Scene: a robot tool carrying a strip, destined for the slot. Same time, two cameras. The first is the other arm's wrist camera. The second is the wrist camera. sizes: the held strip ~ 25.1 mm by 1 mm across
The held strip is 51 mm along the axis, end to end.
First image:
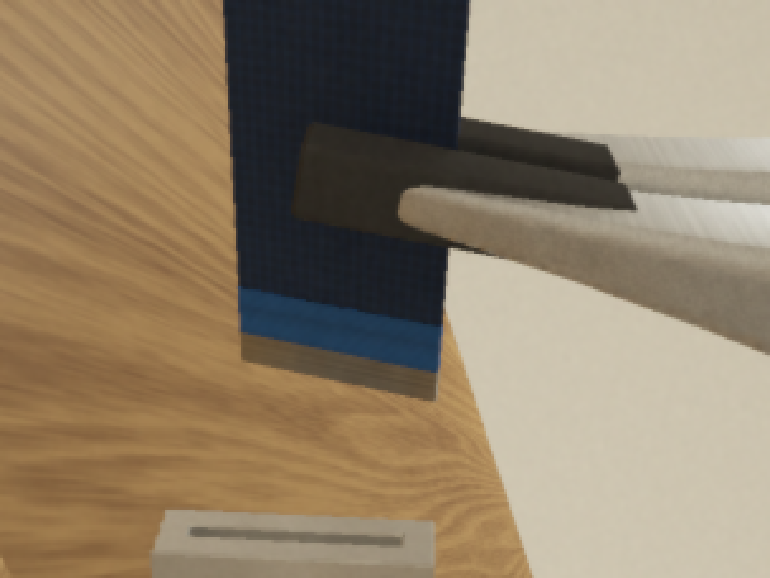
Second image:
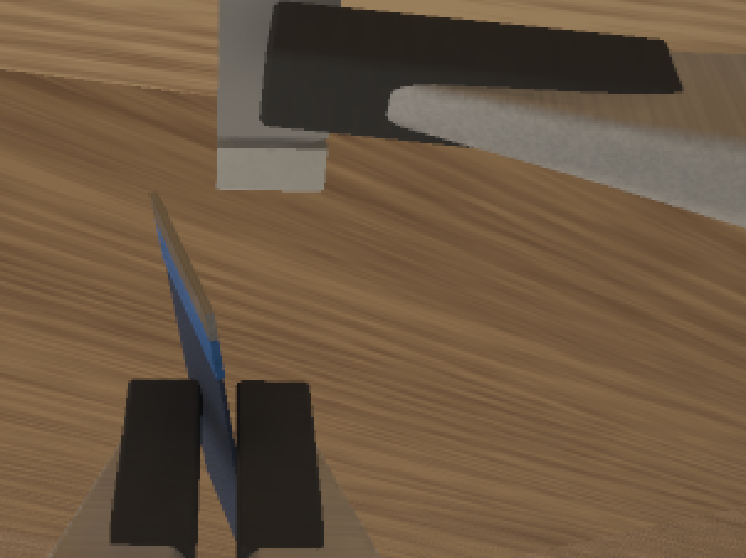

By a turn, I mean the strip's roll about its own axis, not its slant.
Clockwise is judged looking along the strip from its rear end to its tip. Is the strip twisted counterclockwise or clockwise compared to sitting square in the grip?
Clockwise
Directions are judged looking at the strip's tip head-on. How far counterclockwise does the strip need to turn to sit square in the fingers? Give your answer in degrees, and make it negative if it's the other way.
-17.3
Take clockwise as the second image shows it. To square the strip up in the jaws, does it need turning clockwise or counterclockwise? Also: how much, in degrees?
Clockwise, 17.3 degrees
